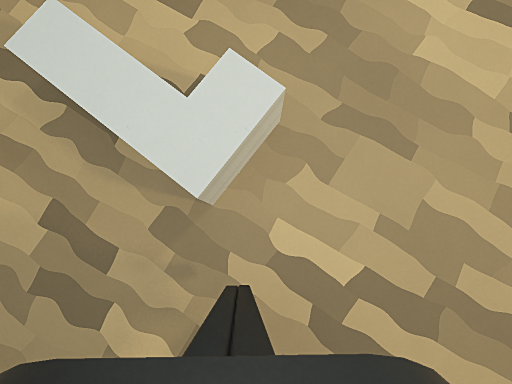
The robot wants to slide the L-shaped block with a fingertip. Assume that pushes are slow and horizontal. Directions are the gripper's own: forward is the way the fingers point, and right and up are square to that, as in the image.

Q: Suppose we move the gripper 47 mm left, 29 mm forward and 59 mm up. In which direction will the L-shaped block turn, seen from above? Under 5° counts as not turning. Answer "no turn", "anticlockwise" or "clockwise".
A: no turn

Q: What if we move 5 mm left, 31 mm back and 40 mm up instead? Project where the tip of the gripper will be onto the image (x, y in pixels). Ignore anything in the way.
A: (204, 240)
